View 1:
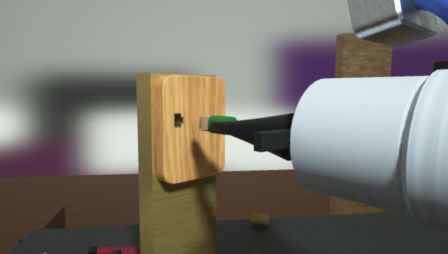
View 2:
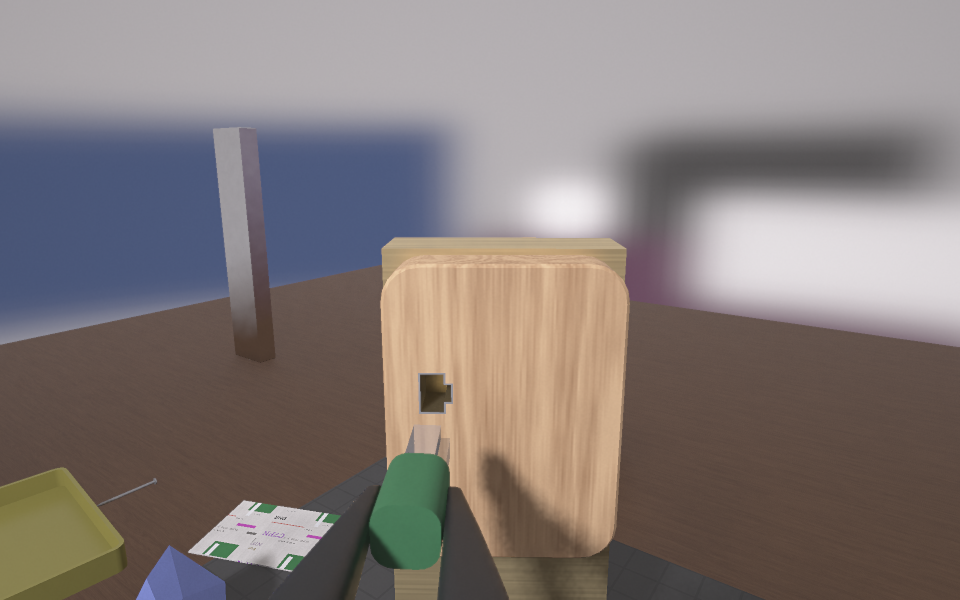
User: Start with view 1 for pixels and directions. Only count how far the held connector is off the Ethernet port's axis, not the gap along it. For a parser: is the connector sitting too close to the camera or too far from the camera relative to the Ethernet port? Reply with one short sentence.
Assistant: It is too far from the camera.
